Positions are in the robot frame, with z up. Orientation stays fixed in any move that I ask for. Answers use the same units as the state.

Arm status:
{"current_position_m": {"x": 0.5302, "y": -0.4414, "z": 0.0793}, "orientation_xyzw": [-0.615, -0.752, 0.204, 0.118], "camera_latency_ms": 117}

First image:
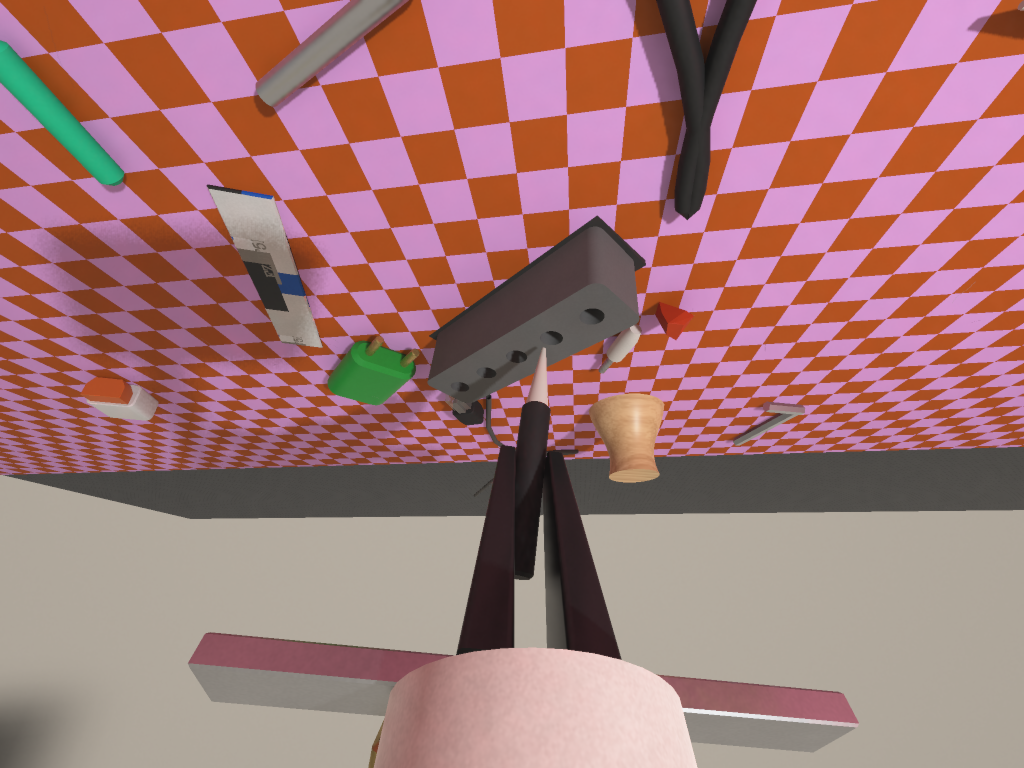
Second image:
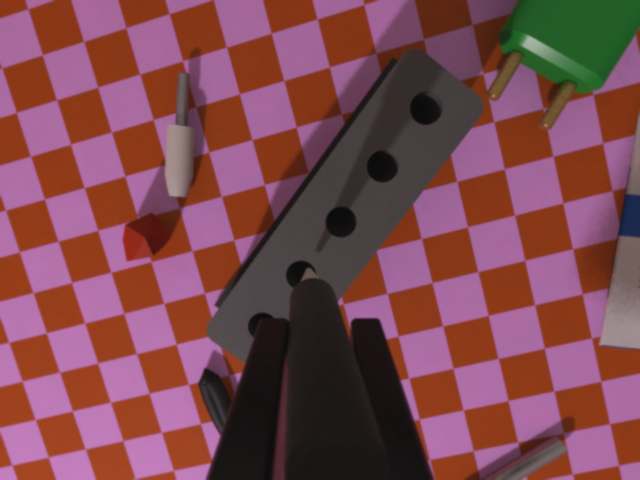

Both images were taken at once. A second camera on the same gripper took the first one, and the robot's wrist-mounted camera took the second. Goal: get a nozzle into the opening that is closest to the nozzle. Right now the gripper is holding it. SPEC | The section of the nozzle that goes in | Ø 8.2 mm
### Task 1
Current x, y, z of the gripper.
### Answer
{"x": 0.5302, "y": -0.4414, "z": 0.0793}

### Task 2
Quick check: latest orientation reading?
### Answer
[-0.615, -0.752, 0.204, 0.118]
